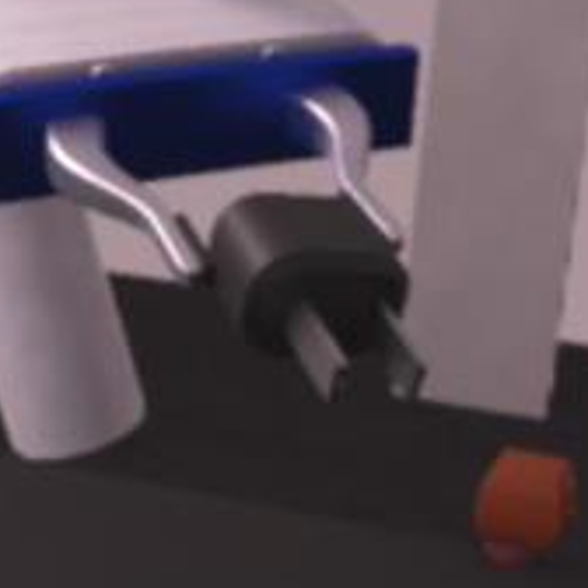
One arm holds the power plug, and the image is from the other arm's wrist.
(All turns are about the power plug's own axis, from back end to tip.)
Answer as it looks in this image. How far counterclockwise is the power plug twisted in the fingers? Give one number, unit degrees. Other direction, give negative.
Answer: -11
